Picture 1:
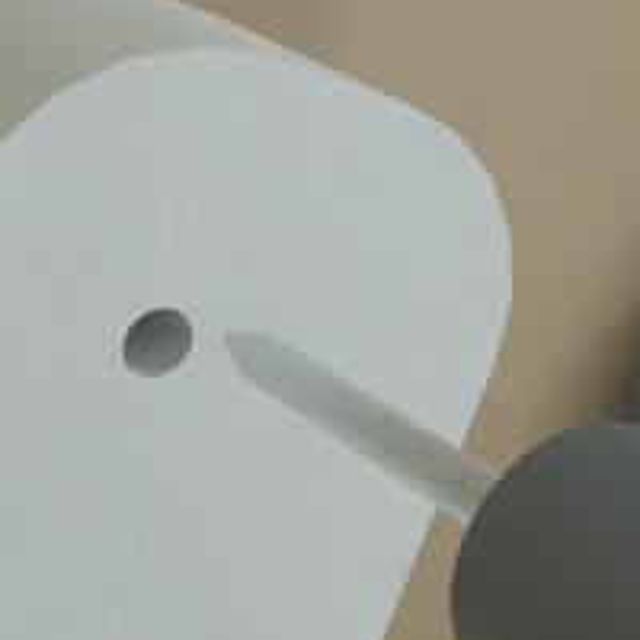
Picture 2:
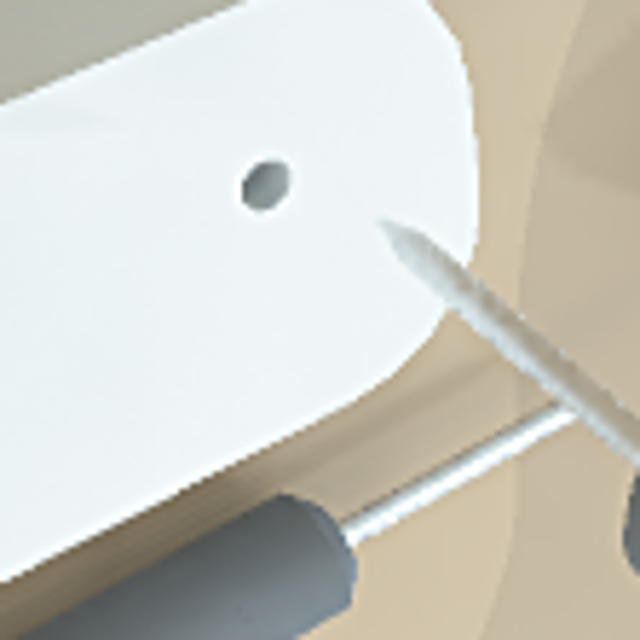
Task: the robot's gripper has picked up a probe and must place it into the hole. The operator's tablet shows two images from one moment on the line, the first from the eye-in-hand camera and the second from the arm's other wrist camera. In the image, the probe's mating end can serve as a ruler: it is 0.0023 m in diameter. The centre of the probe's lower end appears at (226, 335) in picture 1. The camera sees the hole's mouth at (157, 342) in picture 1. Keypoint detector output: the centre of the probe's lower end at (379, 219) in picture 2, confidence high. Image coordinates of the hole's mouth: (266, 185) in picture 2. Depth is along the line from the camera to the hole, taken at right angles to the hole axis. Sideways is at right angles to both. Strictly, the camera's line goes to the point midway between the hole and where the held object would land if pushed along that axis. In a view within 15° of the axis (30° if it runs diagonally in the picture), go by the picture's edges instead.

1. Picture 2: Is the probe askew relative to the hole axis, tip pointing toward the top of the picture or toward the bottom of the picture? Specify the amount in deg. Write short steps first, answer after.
Tip at (379, 219)
20 mm back along its center line: (588, 401)
If it were straight, that would be at (584, 412)
The difference has a component of 10.8 px toward the top of the picture
At about 17.75 px/mm, that's 10.8 / 17.75 = 0.6 mm
Its tail end leans asin(0.6 / 20) = 2° that way, so its tip points toward the bottom of the picture
Answer: 2° down
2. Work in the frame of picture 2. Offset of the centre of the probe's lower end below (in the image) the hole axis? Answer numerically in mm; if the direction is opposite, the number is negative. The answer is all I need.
-3.2
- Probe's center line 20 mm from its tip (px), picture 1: (445, 475)
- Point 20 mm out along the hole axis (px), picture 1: (360, 484)
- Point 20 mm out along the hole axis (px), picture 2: (460, 372)
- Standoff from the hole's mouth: 8.3 mm
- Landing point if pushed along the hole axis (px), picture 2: (300, 144)
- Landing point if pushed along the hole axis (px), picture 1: (148, 283)
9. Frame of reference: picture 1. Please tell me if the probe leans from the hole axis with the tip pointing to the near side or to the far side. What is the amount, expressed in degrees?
2° to the far side
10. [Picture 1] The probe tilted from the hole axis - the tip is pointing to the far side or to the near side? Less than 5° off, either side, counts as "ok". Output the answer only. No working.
ok
